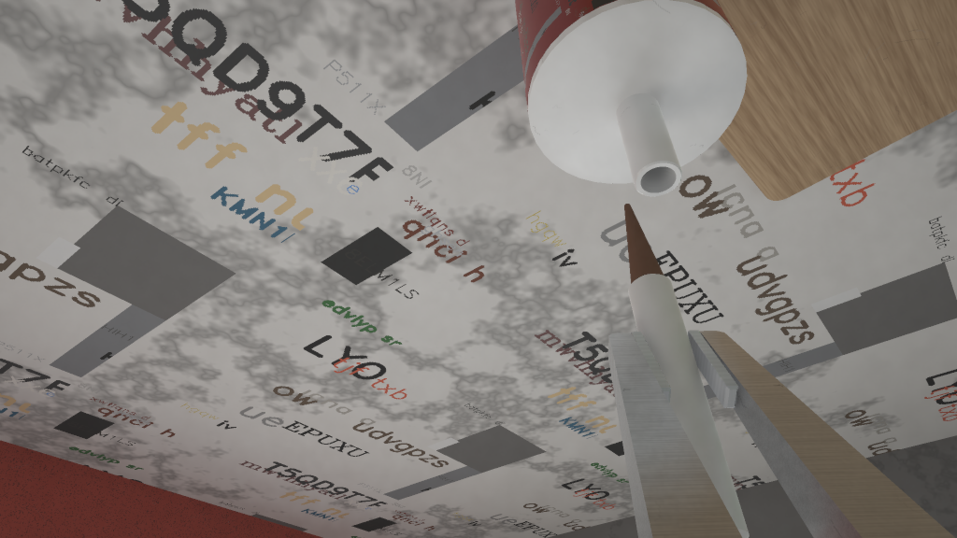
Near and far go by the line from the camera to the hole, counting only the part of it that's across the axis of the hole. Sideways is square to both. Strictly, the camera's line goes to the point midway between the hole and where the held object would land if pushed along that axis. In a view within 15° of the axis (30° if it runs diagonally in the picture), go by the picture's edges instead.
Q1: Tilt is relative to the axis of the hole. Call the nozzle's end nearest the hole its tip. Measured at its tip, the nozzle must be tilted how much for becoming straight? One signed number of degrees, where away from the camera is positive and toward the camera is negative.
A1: -3°
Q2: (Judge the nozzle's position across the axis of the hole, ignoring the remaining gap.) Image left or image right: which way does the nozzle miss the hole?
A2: Image left
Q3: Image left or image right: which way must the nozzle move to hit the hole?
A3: Image right
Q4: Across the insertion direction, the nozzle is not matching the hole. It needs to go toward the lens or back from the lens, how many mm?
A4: Toward the lens, 4.4 mm.
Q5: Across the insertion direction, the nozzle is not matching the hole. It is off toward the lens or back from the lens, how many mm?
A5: Back from the lens, 4.4 mm.
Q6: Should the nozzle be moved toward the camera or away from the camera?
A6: toward the camera
